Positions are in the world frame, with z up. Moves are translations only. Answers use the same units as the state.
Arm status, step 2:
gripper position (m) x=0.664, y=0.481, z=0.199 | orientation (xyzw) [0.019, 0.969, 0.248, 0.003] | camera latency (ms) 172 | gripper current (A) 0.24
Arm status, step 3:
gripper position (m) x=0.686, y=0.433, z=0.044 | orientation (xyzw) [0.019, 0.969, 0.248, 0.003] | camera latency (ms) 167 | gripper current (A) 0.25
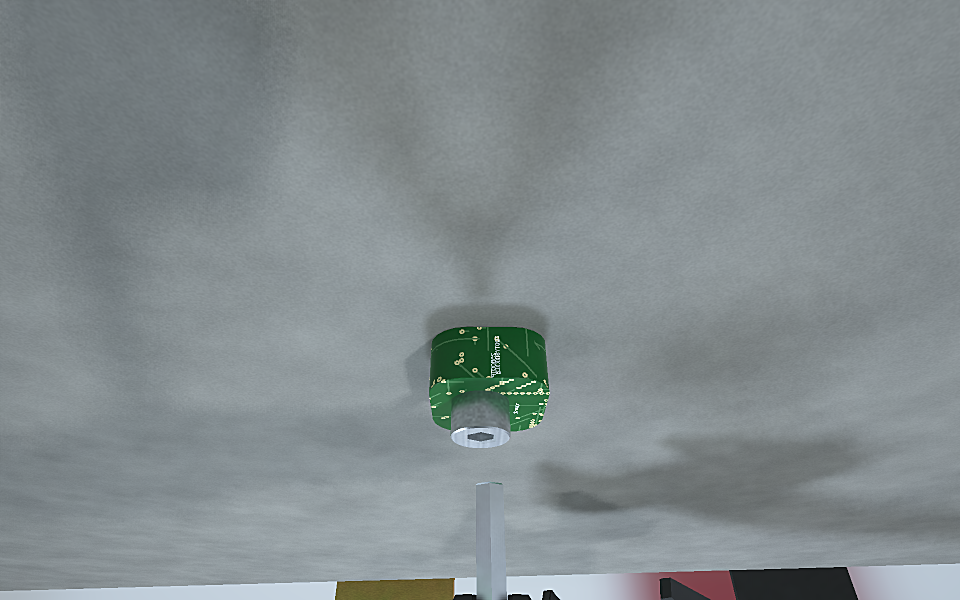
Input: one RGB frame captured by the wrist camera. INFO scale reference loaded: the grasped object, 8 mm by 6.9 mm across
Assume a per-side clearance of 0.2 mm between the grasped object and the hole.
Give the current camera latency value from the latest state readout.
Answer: 167 ms
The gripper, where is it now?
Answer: x=0.686, y=0.433, z=0.044
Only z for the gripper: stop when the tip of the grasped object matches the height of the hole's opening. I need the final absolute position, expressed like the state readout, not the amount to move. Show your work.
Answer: Now at x=0.686, y=0.433, z=0.044
Move by x=0.000, y=0.000, z=-0.014
x: 0.686 + 0.000 = 0.686
y: 0.433 + 0.000 = 0.433
z: 0.044 - 0.014 = 0.030
Answer: x=0.686, y=0.433, z=0.030
